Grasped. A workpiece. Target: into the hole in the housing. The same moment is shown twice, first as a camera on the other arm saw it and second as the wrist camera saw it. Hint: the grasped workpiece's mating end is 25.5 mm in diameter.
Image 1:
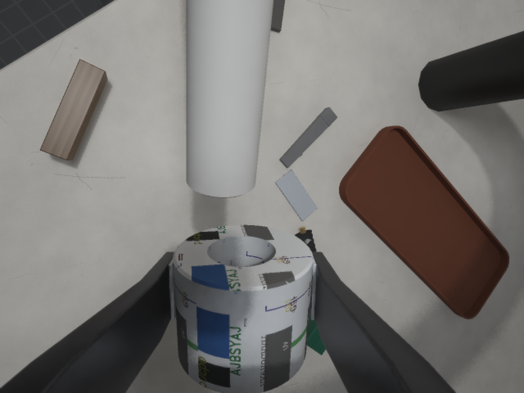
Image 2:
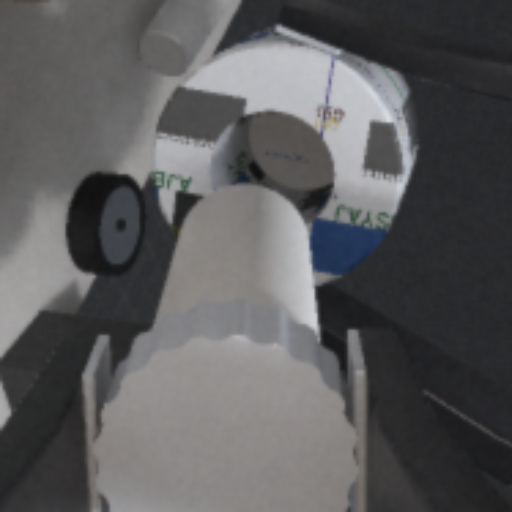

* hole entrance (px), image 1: (241, 250)
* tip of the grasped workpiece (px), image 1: (221, 183)
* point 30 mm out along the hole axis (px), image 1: (242, 178)
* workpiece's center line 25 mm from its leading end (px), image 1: (224, 117)
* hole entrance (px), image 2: (271, 173)
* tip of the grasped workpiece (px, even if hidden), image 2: (244, 245)
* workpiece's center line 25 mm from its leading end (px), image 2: (240, 284)
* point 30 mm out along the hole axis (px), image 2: (242, 207)
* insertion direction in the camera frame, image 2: [0.18, -0.23, 0.96]
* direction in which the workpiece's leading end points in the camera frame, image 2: [-0.01, -0.22, 0.98]
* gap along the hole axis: 28.6 mm
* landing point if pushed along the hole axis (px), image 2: (271, 209)
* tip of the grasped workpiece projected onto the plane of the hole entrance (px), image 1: (221, 252)
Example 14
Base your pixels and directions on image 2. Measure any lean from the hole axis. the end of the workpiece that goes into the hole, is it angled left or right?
left
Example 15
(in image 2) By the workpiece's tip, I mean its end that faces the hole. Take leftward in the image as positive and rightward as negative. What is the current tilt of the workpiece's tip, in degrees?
11°
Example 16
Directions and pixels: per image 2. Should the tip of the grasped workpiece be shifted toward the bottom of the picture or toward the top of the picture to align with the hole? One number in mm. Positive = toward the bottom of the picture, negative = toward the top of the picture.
-8.2
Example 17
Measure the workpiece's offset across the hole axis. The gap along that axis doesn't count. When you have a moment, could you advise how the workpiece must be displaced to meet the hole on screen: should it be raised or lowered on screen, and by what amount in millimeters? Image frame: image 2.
Raised, 8.2 mm
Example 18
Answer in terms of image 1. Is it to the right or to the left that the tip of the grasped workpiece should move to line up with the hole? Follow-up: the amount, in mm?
right, 8.0 mm
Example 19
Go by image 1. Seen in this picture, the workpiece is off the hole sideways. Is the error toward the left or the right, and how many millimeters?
Toward the left, 8.0 mm
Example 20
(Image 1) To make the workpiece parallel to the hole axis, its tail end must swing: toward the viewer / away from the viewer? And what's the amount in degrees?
away, 10 deg
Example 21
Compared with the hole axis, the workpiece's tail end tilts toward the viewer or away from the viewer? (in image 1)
toward
